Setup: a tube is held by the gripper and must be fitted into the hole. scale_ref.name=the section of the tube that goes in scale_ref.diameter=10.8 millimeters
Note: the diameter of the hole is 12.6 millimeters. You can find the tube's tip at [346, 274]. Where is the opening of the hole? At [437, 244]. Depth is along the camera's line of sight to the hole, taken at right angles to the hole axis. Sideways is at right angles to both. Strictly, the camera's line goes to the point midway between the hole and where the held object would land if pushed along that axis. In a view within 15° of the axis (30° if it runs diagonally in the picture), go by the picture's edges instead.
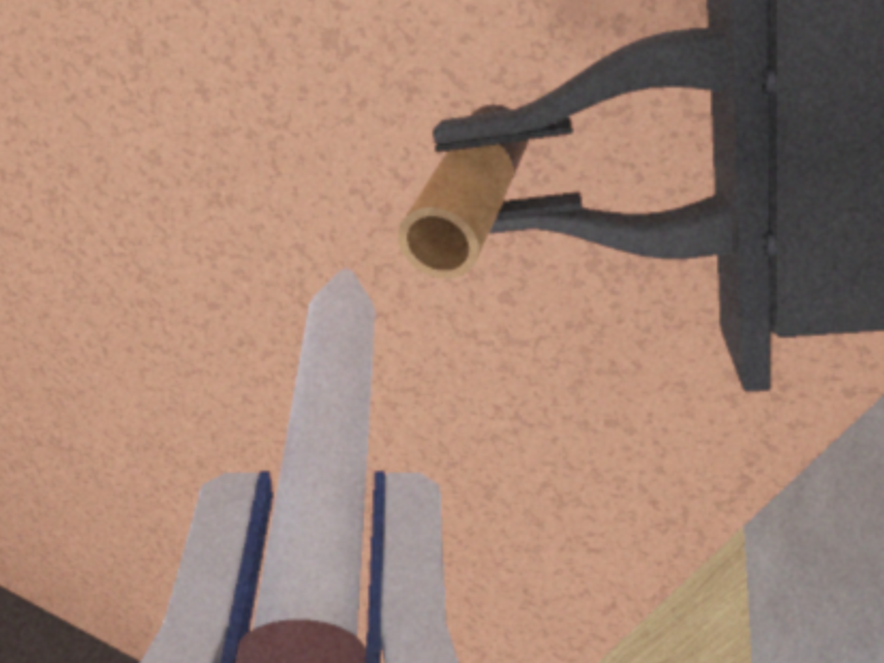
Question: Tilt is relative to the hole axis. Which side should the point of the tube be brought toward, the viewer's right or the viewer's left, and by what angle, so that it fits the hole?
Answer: The viewer's right, 18°
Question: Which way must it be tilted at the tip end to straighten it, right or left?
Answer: right
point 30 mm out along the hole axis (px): [381, 348]
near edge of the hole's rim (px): [452, 221]
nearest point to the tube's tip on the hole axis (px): [406, 302]
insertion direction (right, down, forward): [0.33, -0.49, 0.81]
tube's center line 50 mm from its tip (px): [314, 550]
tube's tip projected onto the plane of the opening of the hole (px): [383, 219]
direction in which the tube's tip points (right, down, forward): [0.00, -0.52, 0.85]
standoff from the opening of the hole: 18.2 mm
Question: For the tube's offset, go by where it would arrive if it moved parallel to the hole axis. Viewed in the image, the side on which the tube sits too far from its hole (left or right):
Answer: Left
